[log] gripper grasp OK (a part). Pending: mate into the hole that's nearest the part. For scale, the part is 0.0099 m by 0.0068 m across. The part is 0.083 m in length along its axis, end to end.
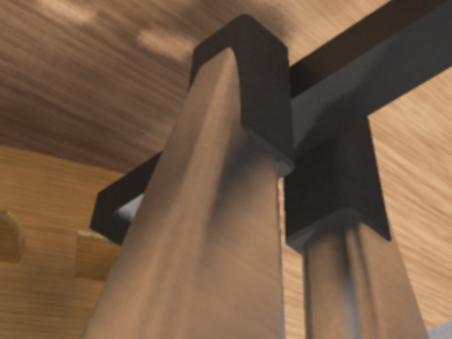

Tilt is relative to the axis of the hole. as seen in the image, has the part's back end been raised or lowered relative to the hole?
it's been lowered.
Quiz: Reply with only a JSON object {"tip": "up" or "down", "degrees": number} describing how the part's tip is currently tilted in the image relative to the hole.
{"tip": "up", "degrees": 6}
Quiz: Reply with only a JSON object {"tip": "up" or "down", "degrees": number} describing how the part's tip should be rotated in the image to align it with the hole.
{"tip": "down", "degrees": 6}
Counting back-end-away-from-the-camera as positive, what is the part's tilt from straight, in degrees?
7 degrees
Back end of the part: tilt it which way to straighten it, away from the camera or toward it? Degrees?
Toward the camera, 7°
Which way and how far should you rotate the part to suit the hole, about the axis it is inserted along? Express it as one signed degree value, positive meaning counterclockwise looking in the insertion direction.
+14°
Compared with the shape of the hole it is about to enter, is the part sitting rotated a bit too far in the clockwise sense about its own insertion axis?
Yes
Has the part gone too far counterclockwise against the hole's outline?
No
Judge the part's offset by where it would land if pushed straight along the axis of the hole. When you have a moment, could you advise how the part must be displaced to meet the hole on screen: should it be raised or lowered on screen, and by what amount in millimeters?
Lowered, 3.4 mm
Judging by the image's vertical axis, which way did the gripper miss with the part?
Up
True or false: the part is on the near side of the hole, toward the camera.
True
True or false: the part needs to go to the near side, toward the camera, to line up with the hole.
False
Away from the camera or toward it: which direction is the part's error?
Toward the camera.
